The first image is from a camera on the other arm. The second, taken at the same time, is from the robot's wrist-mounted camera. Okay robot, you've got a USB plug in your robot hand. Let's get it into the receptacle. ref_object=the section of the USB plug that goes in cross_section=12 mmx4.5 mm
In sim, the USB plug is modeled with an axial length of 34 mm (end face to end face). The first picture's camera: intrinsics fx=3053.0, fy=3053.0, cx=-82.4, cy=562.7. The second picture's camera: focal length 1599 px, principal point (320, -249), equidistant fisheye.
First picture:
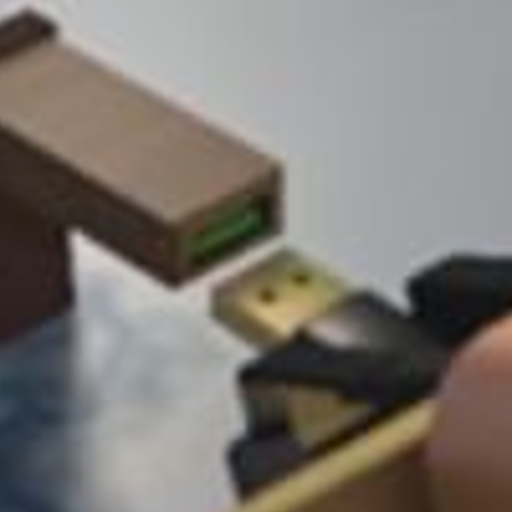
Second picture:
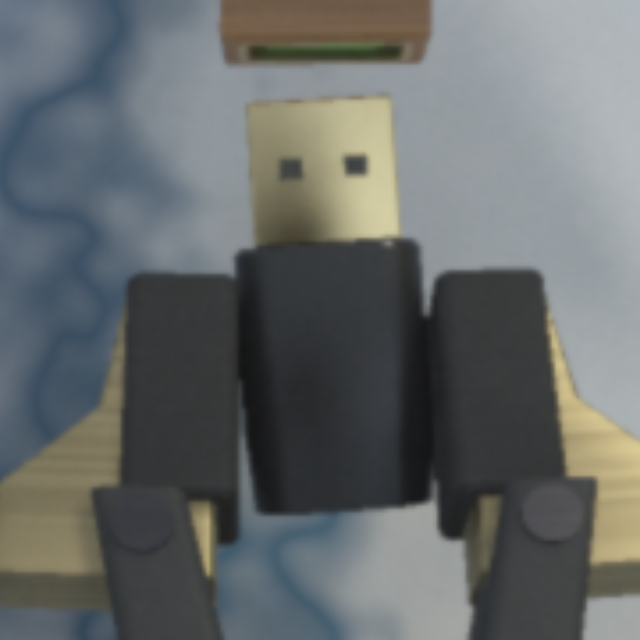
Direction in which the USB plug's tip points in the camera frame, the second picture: [-0.06, -0.95, 0.32]

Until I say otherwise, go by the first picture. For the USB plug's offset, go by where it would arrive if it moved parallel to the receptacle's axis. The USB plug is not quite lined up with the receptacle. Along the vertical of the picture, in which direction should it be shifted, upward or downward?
Upward

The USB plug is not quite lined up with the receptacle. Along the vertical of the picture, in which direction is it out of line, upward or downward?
Downward

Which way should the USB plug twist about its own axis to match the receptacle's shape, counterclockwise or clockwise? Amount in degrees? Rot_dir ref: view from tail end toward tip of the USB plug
Counterclockwise, 1 deg
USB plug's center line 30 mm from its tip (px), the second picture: (340, 459)

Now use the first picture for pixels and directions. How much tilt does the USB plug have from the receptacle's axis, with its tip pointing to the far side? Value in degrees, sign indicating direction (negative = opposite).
-6

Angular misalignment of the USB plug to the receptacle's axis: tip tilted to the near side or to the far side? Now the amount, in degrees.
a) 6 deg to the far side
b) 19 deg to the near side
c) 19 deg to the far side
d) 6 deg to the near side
d
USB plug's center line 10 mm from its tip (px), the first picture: (311, 323)
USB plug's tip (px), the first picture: (246, 280)
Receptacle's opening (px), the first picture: (231, 229)
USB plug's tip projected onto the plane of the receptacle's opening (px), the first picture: (228, 269)
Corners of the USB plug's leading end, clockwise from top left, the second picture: (245, 102), (392, 93), (387, 99), (245, 108)
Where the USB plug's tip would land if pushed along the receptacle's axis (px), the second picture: (317, 67)
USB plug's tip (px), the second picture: (317, 101)
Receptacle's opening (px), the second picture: (325, 52)
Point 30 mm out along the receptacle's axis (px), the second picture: (331, 425)
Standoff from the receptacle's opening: 2.9 mm

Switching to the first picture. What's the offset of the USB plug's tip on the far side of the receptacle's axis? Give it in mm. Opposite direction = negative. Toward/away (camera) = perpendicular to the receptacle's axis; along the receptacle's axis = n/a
3.2

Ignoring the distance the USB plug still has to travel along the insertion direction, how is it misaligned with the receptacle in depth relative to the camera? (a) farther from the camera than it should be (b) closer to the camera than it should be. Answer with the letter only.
a

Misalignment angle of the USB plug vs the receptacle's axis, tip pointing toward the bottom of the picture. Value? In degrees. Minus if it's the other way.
-2

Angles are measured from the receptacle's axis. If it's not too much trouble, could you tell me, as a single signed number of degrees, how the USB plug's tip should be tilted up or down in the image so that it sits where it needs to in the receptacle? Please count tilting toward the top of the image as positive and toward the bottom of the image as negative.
-2°
